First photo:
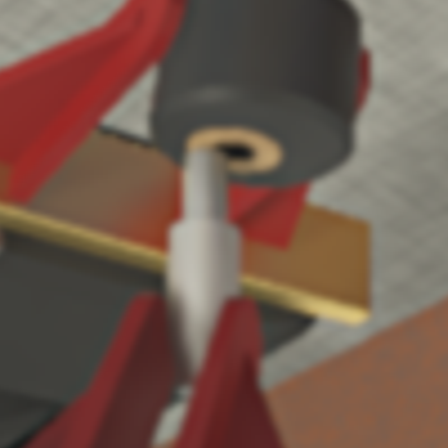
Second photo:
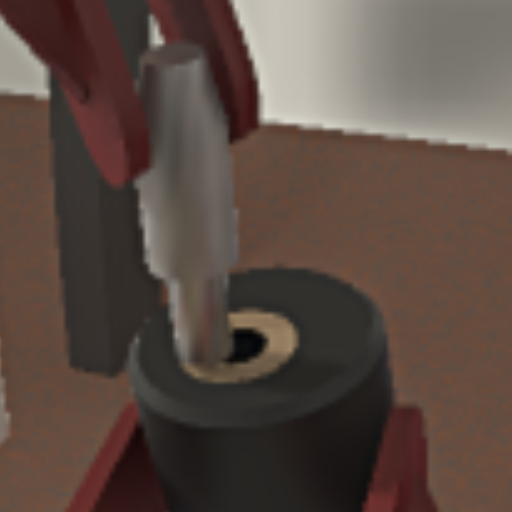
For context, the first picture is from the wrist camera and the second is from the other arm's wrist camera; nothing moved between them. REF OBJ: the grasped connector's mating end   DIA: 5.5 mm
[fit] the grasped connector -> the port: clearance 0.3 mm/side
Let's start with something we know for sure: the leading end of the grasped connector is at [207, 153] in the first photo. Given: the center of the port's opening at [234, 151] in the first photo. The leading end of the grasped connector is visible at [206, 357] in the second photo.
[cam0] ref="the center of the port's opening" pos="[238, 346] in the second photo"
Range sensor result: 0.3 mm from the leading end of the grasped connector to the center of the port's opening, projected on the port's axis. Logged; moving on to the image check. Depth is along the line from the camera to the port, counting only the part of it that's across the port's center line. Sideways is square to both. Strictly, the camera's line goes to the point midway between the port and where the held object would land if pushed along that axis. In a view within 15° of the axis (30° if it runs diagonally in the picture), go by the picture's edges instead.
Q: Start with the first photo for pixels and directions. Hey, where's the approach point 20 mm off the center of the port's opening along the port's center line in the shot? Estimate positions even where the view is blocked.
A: [219, 301]

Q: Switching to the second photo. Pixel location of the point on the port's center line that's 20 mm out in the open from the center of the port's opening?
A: [202, 165]

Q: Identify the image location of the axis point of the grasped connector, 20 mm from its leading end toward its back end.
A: [183, 170]

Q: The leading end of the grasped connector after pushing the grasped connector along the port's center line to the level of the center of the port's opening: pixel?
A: [206, 359]

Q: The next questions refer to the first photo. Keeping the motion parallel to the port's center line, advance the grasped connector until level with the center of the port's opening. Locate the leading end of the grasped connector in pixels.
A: [207, 150]

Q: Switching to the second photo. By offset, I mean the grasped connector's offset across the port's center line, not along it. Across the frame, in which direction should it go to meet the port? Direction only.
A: right

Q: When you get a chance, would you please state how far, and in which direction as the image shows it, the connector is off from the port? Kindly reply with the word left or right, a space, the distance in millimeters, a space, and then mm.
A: left 3.3 mm

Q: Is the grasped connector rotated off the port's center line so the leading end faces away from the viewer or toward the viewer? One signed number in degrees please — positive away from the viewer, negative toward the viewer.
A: -2

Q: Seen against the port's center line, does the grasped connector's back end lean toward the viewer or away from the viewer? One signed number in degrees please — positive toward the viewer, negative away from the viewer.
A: -2

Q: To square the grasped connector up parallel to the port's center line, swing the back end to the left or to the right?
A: Left

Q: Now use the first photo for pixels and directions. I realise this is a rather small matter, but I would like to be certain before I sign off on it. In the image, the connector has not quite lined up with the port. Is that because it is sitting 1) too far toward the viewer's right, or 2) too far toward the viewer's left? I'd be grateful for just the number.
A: 2

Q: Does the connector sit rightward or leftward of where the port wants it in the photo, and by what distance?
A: Leftward, 3.4 mm
